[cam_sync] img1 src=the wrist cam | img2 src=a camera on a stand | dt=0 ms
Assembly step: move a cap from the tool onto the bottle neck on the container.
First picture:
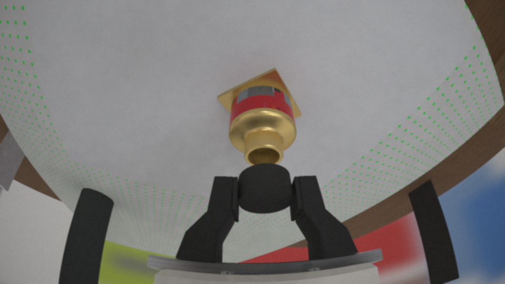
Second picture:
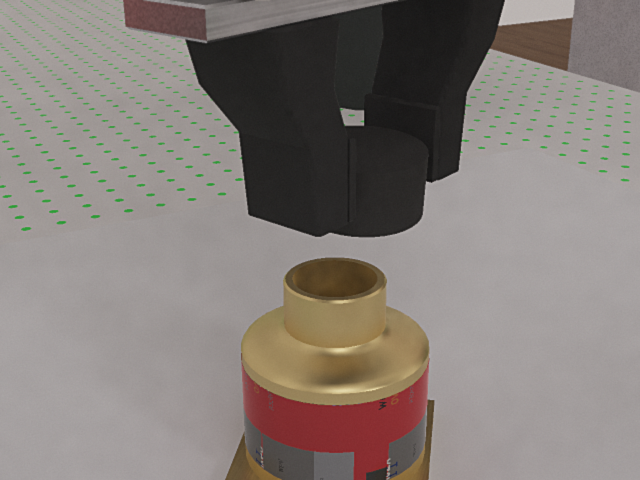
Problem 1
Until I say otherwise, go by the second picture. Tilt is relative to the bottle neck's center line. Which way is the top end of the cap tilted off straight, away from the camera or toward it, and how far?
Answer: Toward the camera, 4 degrees

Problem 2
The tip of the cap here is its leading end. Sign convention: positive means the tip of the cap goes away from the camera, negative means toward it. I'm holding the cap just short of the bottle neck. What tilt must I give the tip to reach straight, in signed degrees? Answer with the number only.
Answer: -4

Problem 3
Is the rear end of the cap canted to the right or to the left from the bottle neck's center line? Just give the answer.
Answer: Right

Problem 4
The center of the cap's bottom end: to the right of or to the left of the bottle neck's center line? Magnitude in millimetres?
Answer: Right, 5.7 mm

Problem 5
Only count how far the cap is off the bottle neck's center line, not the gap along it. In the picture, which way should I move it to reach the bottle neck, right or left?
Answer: left

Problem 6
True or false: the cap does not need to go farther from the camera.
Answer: False

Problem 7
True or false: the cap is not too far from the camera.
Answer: True
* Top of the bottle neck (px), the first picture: [263, 157]
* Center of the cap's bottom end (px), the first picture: [264, 178]
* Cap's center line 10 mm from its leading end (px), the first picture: [265, 194]
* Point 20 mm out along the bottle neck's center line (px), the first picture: [265, 185]
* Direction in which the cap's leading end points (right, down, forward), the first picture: [-0.04, -0.72, 0.69]
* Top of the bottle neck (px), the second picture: [335, 277]
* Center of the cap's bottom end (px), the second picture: [359, 209]
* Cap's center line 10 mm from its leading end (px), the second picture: [361, 169]
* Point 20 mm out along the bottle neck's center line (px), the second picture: [335, 200]
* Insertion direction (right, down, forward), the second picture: [0.01, 0.92, 0.39]
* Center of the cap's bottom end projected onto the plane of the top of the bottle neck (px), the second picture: [358, 284]
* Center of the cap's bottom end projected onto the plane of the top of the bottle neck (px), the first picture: [263, 151]
